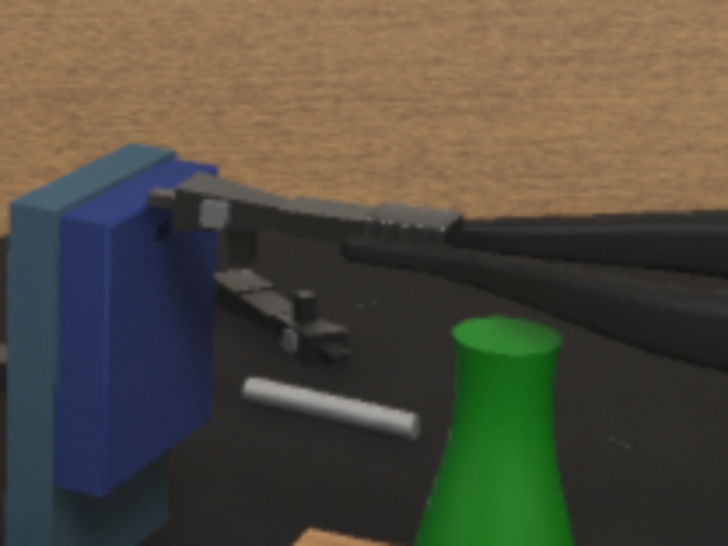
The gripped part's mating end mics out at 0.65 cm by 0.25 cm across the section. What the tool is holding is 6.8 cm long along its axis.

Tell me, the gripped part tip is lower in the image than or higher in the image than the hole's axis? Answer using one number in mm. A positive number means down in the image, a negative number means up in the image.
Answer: -7.4
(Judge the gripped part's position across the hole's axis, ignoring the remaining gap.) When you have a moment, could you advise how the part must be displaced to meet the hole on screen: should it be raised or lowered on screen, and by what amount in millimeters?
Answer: Lowered, 7.4 mm
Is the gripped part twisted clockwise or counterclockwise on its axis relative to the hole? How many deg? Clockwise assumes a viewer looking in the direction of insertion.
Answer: Hard to tell from this view: probably between 21° clockwise and 34° counterclockwise. I'd look again from closer, or from another side.
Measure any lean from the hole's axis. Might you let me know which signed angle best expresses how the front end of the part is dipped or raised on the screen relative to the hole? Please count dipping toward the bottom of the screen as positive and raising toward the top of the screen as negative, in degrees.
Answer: +2°
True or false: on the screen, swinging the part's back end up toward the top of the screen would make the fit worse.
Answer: True
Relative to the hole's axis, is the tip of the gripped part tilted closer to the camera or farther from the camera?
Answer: Closer
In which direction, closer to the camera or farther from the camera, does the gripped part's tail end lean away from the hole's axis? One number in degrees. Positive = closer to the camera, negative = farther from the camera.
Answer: -4
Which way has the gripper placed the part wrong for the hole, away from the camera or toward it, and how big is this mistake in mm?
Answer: Toward the camera, 9.4 mm.
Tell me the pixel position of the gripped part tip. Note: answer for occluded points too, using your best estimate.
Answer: x=152, y=195
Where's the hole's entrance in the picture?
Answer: x=163, y=232
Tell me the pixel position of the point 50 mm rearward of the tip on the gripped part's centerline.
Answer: x=371, y=226
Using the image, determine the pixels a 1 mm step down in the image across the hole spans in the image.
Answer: 4.5
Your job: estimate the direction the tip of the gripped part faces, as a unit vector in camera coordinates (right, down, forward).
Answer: [-0.89, -0.11, 0.44]
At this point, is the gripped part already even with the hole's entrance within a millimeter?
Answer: Yes
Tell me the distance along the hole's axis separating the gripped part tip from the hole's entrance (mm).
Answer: 0.4 mm
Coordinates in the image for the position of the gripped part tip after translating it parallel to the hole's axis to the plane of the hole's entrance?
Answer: x=150, y=195
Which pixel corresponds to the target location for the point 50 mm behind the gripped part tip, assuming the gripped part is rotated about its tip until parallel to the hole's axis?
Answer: x=363, y=234
